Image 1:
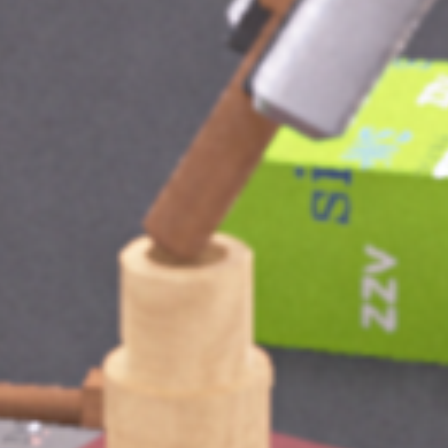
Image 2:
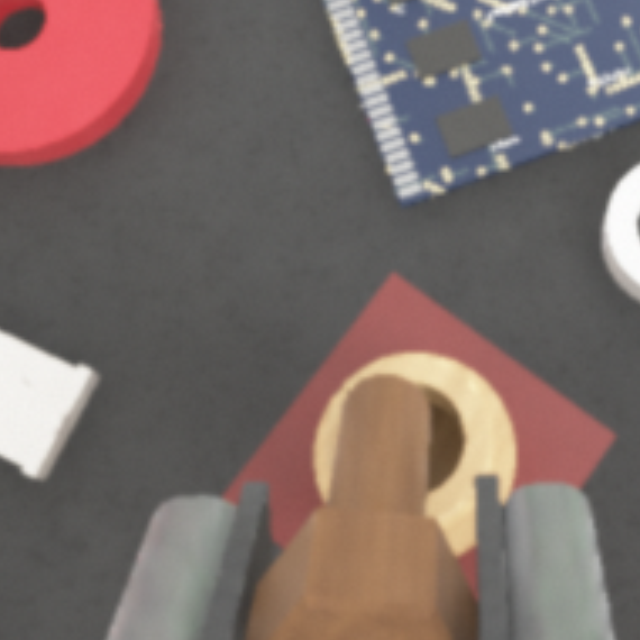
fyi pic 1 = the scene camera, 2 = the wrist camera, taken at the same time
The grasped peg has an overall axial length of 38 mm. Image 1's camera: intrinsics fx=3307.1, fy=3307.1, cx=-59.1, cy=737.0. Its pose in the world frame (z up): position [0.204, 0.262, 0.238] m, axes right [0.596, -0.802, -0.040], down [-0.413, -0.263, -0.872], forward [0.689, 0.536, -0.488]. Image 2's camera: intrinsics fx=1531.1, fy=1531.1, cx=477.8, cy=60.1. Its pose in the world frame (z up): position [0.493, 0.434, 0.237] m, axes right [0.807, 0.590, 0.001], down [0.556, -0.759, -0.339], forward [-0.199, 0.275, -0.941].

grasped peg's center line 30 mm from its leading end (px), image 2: [365, 624]
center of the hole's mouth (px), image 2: [409, 438]

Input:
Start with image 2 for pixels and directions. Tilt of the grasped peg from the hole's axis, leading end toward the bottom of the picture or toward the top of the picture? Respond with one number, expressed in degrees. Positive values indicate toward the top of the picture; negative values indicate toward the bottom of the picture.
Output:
32

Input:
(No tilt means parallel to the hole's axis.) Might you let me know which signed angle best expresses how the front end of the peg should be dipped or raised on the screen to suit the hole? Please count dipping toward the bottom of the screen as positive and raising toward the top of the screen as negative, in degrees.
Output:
+32°
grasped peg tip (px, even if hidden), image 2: [386, 409]

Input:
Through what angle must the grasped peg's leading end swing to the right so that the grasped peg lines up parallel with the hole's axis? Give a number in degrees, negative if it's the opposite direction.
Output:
1
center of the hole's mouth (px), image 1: [186, 253]
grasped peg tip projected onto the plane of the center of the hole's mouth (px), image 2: [387, 411]
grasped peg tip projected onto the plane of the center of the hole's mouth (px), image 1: [167, 260]
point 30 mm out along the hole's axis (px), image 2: [389, 386]
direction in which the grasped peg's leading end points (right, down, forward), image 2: [-0.02, -0.21, 0.98]

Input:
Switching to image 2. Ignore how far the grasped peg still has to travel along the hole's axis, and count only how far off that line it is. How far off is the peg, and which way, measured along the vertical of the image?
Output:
2.2 mm toward the top

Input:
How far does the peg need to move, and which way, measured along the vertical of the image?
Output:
2.2 mm toward the bottom
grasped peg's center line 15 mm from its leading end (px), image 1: [243, 126]
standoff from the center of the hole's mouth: 1.5 mm
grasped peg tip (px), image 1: [167, 246]

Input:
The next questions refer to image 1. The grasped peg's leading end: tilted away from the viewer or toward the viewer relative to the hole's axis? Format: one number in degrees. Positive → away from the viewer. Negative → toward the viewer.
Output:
-3
